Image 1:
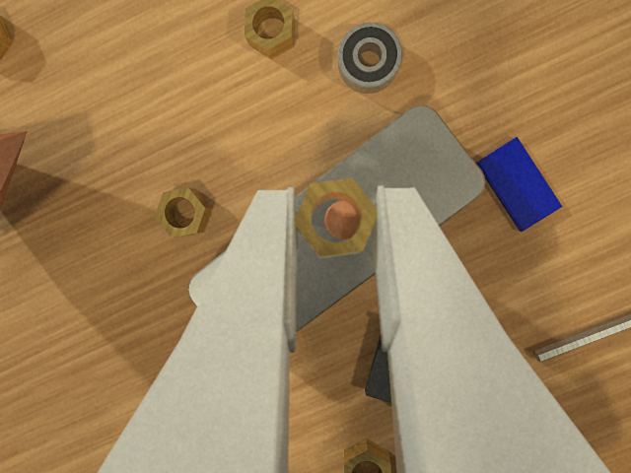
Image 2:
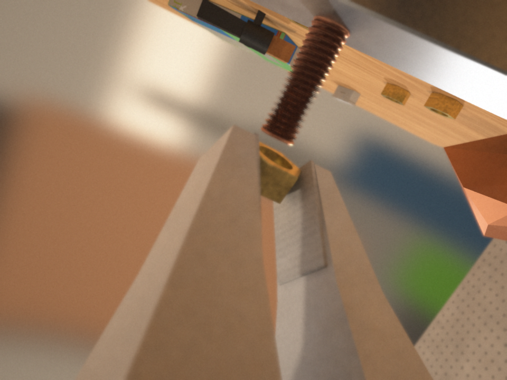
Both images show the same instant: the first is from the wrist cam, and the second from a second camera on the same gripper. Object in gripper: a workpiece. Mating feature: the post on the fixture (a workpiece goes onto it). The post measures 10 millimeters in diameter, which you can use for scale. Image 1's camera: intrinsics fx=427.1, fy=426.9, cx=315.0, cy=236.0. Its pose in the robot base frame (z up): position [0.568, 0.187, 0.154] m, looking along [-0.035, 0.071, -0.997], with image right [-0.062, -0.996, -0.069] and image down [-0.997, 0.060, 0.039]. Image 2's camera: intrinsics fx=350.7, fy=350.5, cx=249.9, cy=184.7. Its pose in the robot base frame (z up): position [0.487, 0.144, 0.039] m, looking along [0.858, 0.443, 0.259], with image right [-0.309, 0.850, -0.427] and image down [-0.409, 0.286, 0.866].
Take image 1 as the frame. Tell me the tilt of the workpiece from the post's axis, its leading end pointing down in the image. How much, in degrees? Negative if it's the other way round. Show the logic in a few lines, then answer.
Leading end at (334, 221)
10 mm back along its center line: (336, 216)
If it were straight, that would be at (333, 221)
The difference has a component of 5.8 px up in the image
At about 4.76 px/mm, that's 5.8 / 4.76 = 1.2 mm
Its rear end leans asin(1.2 / 10) = 7° that way, so its leading end points down in the image
Final answer: 7

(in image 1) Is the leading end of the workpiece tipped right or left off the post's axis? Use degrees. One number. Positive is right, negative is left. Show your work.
Leading end at (334, 221)
10 mm back along its center line: (336, 216)
If it were straight, that would be at (333, 221)
The difference has a component of 2.8 px right
At about 4.76 px/mm, that's 2.8 / 4.76 = 0.6 mm
Its rear end leans asin(0.6 / 10) = 3° that way, so its leading end points left
Final answer: -3

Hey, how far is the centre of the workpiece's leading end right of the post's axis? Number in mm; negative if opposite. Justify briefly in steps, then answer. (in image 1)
Leading end at (334, 221), post at (344, 219)
Gap along the axis ≈ 5.0 mm
Pushed straight on, it lands at (335, 221)
Its miss has a component of 9.1 px left
Scale that way ≈ 4.09 px/mm
Offset = 9.1 / 4.09 = 2.2 mm
Final answer: -2.2
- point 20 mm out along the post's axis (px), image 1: (344, 219)
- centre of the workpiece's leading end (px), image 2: (275, 157)
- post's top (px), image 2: (276, 137)
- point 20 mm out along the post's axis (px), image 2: (244, 202)
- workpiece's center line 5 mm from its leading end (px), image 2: (265, 172)
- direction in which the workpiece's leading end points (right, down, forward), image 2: [0.52, -0.79, -0.33]
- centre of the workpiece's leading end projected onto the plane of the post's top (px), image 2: (284, 140)
